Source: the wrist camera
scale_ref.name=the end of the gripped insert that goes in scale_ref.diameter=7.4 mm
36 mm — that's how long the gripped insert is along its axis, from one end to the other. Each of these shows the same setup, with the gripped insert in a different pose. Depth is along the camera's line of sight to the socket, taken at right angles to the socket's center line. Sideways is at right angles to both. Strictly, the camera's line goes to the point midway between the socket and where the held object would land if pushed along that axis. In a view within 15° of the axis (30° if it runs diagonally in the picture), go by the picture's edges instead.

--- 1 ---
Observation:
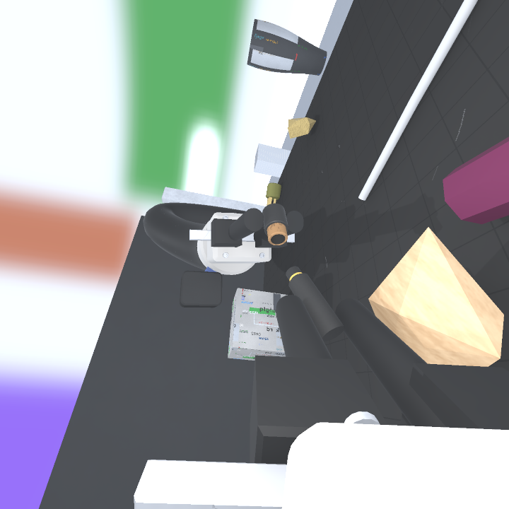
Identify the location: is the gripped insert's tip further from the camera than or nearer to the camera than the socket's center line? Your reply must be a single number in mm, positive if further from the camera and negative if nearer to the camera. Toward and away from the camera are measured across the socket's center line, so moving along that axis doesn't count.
-2
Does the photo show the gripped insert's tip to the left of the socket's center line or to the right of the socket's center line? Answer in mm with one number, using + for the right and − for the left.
4
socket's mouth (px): x=278, y=239
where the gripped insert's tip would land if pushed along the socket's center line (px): x=285, y=236
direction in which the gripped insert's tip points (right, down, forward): [-0.36, -0.66, 0.66]

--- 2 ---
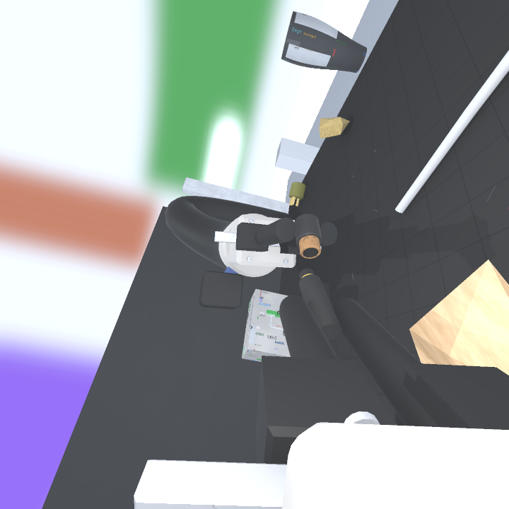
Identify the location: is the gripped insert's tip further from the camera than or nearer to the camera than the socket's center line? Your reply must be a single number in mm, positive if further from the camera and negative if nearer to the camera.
0
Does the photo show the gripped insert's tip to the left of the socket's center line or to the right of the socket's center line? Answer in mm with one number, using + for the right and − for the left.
-4
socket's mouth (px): x=310, y=252
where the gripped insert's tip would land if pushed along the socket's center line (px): x=303, y=253
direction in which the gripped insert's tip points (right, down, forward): [-0.08, -0.59, 0.80]

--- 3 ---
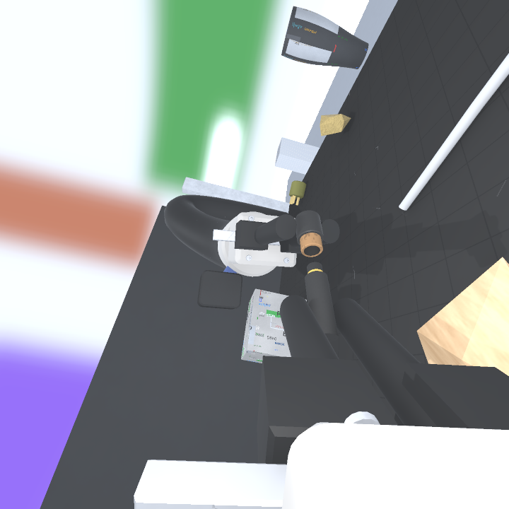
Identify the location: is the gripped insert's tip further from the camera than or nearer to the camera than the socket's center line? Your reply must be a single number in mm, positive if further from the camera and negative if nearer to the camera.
0
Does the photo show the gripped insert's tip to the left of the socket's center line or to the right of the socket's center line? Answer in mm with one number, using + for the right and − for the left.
0
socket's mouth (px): x=311, y=250
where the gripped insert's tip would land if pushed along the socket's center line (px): x=311, y=250
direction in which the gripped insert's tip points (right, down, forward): [0.03, -0.78, 0.62]

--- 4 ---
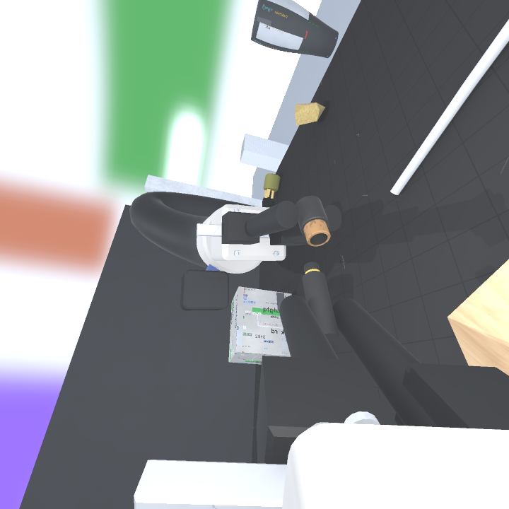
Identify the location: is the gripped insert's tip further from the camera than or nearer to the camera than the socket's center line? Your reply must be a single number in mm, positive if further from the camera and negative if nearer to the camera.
10
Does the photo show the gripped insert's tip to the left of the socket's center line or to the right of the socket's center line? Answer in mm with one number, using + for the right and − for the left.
-7
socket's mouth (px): x=318, y=239
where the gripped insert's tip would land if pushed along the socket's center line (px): x=308, y=255
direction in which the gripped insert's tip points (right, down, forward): [-0.03, -0.78, 0.62]

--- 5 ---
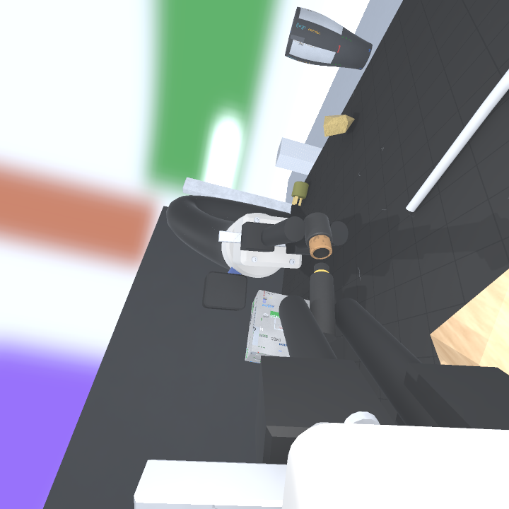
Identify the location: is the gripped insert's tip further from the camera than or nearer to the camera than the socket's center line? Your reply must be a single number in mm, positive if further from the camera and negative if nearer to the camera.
0
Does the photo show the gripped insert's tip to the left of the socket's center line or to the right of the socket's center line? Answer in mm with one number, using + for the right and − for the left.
-1
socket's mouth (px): x=321, y=253
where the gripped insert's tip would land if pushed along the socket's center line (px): x=318, y=252
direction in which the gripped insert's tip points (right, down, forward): [0.15, -0.77, 0.63]

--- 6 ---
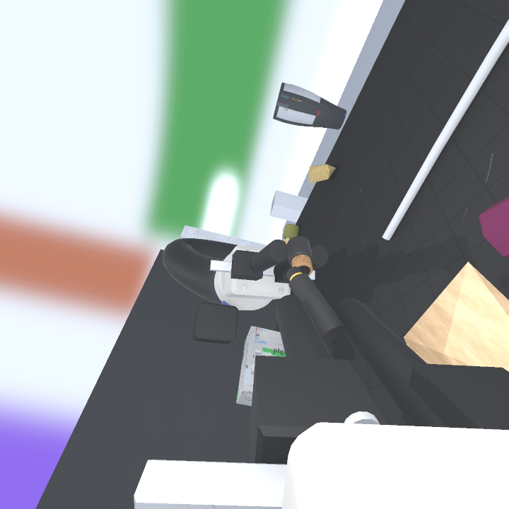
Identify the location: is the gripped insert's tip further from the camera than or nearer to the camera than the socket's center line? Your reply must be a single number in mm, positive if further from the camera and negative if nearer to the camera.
-12
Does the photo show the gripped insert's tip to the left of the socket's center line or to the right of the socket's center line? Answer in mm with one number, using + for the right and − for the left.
-5
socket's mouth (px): x=302, y=271
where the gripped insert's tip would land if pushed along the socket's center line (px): x=290, y=257
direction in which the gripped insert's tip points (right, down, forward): [-0.35, -0.65, 0.68]

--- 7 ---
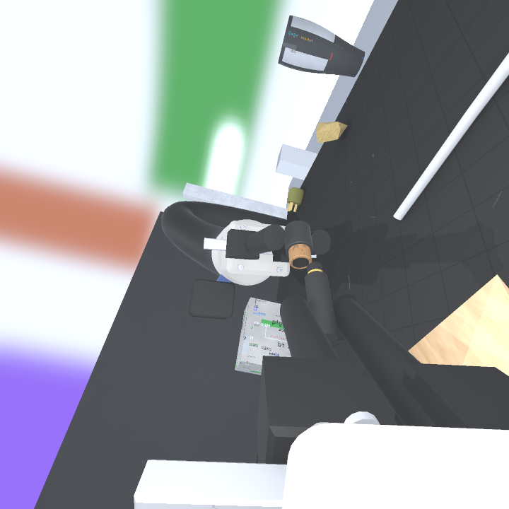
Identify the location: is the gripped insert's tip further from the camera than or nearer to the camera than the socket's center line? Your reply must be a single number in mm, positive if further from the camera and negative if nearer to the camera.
2
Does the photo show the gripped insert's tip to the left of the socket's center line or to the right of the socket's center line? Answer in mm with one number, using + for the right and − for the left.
6
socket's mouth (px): x=300, y=262
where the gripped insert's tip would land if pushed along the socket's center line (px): x=313, y=263
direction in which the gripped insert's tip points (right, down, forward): [0.03, -0.78, 0.62]

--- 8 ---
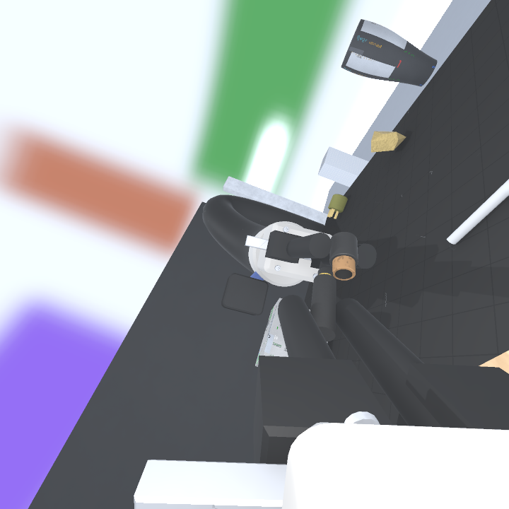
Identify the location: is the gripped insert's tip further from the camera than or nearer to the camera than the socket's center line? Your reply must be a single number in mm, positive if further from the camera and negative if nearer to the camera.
-2
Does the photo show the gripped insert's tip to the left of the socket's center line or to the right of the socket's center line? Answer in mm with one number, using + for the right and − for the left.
-9
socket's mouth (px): x=343, y=274
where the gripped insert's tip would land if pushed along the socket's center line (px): x=325, y=271
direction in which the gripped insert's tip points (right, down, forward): [0.25, -0.64, 0.73]
